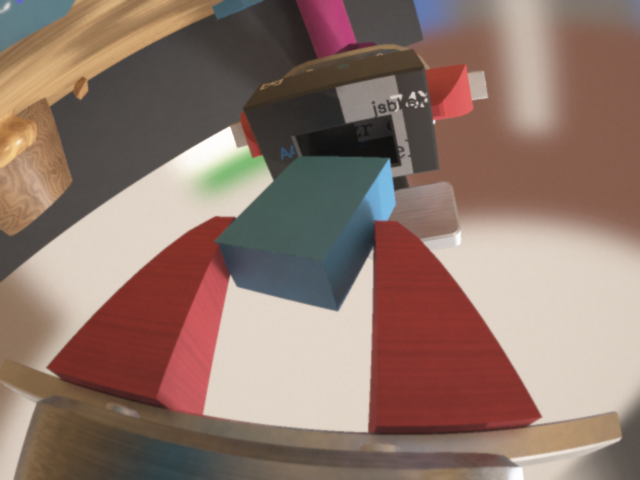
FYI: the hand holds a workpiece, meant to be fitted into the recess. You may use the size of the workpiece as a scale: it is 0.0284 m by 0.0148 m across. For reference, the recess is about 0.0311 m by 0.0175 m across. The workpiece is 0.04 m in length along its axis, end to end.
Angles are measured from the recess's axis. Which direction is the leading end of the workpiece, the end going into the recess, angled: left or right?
right
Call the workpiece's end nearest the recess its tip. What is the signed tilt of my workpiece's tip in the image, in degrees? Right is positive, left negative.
21°
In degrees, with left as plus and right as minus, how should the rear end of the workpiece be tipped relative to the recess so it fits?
-21°
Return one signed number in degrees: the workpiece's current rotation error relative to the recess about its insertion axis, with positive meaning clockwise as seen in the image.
3
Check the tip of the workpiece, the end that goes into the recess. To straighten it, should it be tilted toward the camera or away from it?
Away from it
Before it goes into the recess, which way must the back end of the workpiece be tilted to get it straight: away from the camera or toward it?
The back end must be tilted 2° toward the camera.
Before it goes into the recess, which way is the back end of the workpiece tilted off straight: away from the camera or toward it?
The back end is tilted 2° away from the camera.
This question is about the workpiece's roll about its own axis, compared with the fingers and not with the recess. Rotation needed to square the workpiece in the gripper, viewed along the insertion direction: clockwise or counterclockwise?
Clockwise
